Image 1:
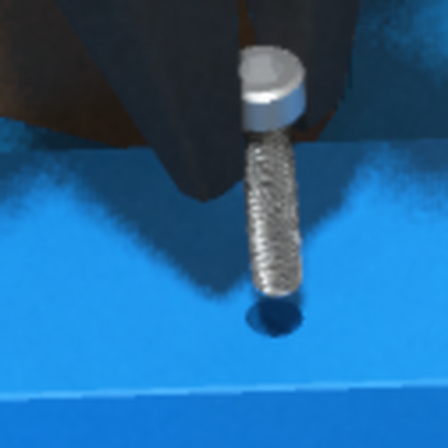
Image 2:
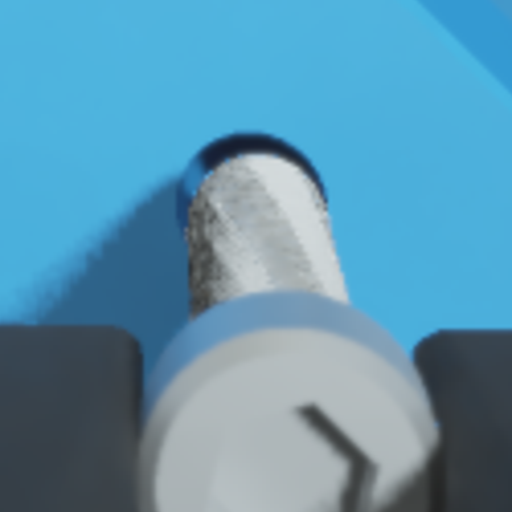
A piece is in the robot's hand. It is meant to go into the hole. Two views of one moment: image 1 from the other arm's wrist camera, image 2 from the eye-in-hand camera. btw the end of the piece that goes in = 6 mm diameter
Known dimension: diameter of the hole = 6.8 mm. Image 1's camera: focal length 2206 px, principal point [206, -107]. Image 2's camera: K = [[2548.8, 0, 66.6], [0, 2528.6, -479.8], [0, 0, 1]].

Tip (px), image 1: [277, 279]
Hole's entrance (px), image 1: [274, 317]
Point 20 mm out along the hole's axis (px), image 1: [274, 183]
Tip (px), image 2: [257, 221]
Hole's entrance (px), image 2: [251, 207]
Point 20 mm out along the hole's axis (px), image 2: [213, 343]
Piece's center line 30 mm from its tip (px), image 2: [289, 471]
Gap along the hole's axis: 6.9 mm
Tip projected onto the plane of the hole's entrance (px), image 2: [267, 182]
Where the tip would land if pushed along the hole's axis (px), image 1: [277, 325]

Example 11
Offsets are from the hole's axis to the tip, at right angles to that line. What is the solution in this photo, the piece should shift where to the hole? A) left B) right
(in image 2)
A

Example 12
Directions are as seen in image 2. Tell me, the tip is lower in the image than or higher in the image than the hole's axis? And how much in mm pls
Higher, 1.1 mm

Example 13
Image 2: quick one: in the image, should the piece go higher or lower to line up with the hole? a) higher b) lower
b

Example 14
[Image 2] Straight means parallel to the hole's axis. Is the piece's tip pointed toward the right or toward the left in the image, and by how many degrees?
Toward the left, 5.7°

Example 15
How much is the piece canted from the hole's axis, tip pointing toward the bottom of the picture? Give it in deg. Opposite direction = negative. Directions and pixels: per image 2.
0.4
